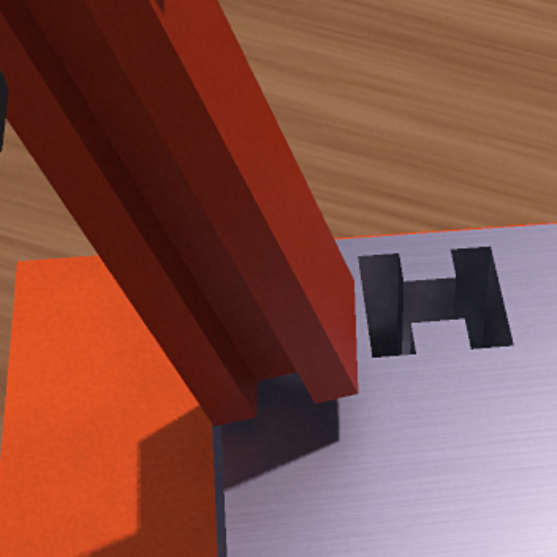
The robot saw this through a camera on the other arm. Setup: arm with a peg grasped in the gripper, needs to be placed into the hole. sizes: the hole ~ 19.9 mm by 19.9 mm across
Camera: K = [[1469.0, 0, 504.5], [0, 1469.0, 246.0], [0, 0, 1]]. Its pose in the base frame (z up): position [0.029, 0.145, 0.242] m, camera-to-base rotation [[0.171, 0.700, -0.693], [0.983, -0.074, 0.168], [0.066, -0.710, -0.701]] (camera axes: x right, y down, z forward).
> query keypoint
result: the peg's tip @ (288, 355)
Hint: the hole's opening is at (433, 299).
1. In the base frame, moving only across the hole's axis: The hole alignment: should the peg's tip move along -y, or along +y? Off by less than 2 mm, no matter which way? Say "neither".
+y
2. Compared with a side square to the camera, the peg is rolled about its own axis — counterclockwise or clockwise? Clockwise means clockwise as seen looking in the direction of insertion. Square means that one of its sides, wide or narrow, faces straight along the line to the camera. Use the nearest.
Clockwise
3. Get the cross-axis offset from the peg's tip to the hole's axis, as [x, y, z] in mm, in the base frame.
[-11.2, 21.3, 0.0]
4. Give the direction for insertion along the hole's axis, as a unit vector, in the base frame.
[0.00, 0.00, -1.00]
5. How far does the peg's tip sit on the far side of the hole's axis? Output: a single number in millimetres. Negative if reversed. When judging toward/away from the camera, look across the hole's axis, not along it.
-13
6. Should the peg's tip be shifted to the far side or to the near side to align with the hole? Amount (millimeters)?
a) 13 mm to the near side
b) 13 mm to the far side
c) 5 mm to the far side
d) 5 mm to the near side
b
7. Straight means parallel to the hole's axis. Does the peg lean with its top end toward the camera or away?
toward
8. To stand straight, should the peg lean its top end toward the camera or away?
away
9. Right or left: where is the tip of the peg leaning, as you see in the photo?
right
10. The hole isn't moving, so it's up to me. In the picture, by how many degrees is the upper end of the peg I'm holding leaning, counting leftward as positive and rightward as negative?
17°
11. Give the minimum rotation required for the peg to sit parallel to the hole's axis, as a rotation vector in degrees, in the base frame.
[-18, -1, 0]
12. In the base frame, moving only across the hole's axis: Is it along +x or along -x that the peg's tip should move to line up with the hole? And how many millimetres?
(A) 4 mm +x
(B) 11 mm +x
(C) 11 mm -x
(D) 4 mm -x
C
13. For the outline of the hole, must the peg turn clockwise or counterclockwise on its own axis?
Counterclockwise
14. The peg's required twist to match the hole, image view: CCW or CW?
CCW
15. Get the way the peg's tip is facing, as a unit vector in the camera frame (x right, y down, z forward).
[0.23, 0.65, 0.73]
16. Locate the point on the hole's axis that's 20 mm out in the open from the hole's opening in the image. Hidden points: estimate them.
(438, 197)
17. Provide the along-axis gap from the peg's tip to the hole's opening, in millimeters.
3 mm
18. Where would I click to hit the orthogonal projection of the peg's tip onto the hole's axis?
(434, 283)
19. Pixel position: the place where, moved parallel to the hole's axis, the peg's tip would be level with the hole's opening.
(289, 372)
